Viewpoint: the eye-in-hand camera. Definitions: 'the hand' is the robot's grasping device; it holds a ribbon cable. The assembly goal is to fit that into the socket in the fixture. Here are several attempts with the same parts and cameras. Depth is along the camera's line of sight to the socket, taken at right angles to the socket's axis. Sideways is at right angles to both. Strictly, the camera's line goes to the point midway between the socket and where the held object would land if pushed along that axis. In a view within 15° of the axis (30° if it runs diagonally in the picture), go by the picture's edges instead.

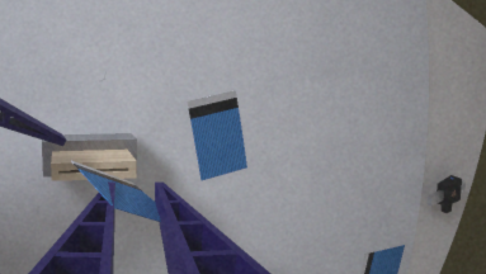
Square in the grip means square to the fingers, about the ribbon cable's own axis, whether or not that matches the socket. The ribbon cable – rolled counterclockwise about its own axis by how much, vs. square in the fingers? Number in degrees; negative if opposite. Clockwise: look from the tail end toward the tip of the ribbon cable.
-27

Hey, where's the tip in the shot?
(102, 172)

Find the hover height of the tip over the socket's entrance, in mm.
9.5

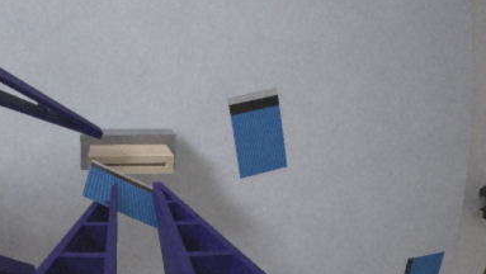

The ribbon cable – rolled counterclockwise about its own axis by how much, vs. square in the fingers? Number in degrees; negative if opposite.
-25

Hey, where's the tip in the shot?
(124, 174)

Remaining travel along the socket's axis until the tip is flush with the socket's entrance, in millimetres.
Can't tell exactly when looking along the axis: about 3 to 21 mm. A side view would help.

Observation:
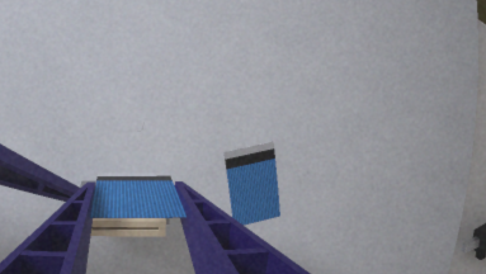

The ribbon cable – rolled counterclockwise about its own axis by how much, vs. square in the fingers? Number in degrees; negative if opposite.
0

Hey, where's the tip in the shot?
(133, 173)

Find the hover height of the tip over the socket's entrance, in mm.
9.0

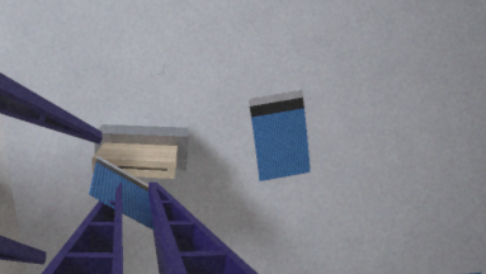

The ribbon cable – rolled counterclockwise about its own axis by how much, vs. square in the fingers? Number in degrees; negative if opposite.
-31

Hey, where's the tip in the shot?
(128, 173)

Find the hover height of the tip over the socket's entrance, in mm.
12.6

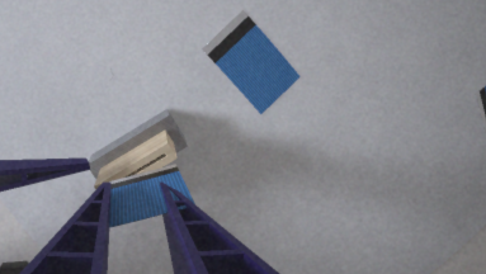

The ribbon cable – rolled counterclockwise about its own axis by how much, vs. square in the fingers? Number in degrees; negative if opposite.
15

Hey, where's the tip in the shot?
(141, 173)

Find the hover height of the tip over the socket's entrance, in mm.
4.0

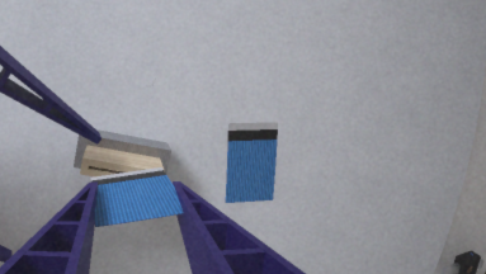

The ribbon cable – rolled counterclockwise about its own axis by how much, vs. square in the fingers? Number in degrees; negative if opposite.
7

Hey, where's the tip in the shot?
(126, 172)

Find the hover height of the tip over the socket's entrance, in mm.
11.3

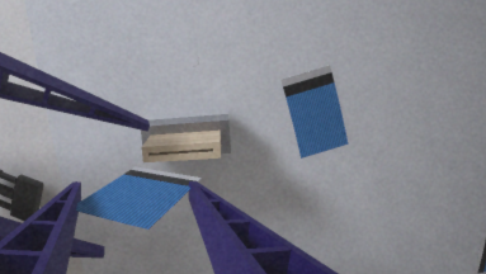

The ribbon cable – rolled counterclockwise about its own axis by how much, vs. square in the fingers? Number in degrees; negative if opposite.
1

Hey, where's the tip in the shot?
(167, 172)

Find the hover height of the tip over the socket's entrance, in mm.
26.5

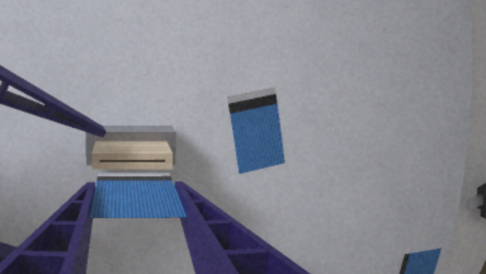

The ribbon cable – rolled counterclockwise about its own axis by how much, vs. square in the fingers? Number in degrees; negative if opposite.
0

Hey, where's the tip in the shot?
(133, 173)

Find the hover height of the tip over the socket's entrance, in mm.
19.3
